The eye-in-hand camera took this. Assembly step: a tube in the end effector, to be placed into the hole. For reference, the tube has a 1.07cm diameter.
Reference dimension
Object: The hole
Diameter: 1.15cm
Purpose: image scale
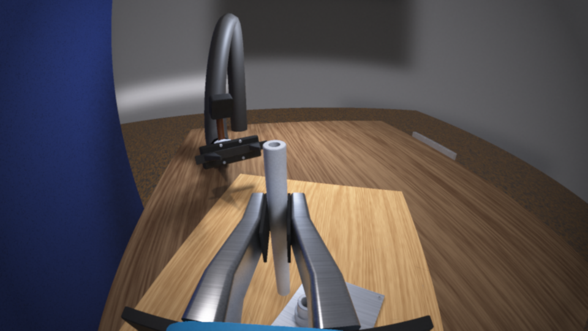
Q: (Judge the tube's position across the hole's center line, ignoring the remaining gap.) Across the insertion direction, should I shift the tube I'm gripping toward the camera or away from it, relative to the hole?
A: I should shift it toward the camera.
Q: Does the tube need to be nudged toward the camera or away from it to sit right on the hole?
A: Toward it
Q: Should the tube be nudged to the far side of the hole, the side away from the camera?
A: No
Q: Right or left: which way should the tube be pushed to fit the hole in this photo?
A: It should be pushed to the right.
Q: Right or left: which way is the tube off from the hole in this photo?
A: It's off to the left.
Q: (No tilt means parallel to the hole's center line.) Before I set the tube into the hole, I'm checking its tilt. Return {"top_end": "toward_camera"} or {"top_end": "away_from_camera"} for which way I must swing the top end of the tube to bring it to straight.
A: {"top_end": "away_from_camera"}
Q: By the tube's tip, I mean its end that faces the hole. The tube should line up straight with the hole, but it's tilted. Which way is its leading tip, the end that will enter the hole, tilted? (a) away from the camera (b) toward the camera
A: a
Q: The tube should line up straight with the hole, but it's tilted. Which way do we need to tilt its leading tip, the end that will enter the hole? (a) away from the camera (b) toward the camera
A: b
